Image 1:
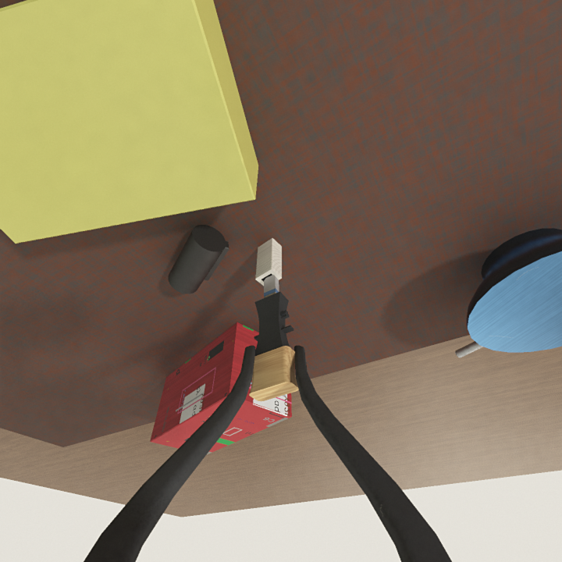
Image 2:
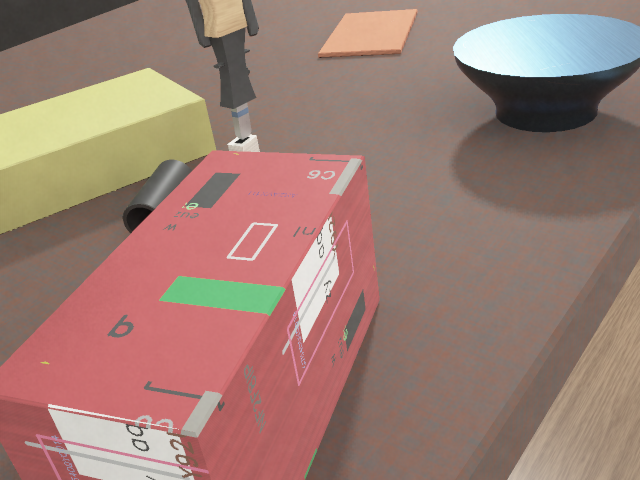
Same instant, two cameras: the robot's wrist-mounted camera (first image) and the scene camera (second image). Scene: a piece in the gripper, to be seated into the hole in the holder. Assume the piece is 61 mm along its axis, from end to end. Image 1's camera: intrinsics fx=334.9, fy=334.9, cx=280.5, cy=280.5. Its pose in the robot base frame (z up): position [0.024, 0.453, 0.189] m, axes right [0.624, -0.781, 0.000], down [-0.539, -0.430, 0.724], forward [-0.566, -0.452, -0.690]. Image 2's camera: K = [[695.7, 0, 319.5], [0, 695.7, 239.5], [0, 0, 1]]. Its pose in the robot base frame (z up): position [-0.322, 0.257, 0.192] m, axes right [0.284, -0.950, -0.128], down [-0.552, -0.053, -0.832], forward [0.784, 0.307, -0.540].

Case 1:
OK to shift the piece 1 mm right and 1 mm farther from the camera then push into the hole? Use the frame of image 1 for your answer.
No. That move goes the wrong way. Swing the piece's back end 2° left, pivoting on its leading end. Roll it 9° counterclockwise, as seen from its back end. Shift the piece 1 mm left and 1 mm farther from the camera. Then push it straight in.
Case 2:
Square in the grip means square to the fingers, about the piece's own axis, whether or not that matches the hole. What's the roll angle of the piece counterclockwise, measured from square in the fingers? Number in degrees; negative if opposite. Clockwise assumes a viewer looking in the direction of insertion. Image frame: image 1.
+31
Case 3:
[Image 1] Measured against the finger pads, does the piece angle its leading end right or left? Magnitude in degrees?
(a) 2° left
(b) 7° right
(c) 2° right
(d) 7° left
a
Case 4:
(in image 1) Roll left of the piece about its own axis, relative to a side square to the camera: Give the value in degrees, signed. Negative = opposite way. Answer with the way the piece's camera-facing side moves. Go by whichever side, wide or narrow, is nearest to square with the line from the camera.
+31
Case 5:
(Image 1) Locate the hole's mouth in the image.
(268, 278)
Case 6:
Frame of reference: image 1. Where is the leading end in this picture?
(271, 277)
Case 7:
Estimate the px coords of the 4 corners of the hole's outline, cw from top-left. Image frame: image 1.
(260, 279), (271, 273), (276, 277), (266, 283)
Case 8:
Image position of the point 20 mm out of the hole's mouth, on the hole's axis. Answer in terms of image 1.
(267, 309)
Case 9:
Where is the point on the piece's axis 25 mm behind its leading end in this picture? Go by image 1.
(272, 316)
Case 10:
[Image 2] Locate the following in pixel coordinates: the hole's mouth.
(242, 139)
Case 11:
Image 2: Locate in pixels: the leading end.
(244, 137)
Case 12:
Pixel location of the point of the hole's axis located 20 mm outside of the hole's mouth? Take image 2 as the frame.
(233, 95)
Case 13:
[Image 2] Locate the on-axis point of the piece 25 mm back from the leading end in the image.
(234, 80)
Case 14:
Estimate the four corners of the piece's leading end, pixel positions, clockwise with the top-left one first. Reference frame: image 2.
(238, 138), (245, 134), (249, 135), (242, 139)
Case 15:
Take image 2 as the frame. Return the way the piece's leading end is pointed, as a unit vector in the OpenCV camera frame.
[0.10, 0.85, 0.52]
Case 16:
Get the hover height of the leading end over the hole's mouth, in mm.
0
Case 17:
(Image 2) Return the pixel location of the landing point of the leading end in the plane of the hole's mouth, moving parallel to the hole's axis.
(244, 138)
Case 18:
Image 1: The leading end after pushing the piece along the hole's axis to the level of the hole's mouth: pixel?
(271, 276)
